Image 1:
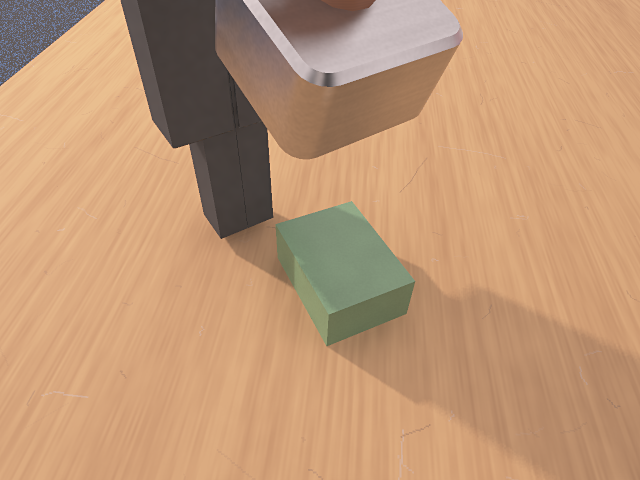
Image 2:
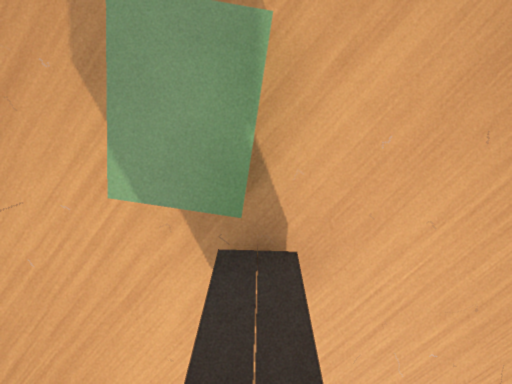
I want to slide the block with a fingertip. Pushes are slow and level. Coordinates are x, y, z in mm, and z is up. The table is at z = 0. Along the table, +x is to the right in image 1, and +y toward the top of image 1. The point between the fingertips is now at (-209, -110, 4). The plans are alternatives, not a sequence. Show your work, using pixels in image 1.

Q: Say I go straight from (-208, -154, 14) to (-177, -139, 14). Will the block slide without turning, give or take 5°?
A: Center of mass: (340, 268)
Path: (226, 278) to (310, 250)
Looking along the push, its line passes 10 mm left of the center of mass.
Pushing on the left turns it clockwise.
Answer: No.

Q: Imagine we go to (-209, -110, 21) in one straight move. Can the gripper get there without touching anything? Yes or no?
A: Path of the gripper's tip: (238, 216) to (234, 188)
Height above the table: 4 mm to 21 mm
Nothing is in the way.
Answer: Yes

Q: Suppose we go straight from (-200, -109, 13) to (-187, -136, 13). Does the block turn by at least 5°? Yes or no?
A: Center of mass: (340, 268)
Path: (258, 200) to (285, 246)
Looking along the push, its line passes 16 mm right of the center of mass.
Pushing on the right turns it counterclockwise.
Answer: Yes

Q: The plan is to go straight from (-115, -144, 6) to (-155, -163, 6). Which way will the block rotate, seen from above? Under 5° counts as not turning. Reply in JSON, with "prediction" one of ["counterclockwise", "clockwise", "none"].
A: Center of mass: (340, 268)
Path: (465, 275) to (369, 313)
Looking along the push, its line passes 21 mm left of the center of mass.
Pushing on the left turns it clockwise.
Answer: {"prediction": "clockwise"}

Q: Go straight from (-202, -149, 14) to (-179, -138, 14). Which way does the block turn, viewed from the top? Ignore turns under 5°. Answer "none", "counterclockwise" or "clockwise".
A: Center of mass: (340, 268)
Path: (241, 267) to (303, 247)
Looking along the push, its line passes 12 mm left of the center of mass.
Pushing on the left turns it clockwise.
Answer: clockwise
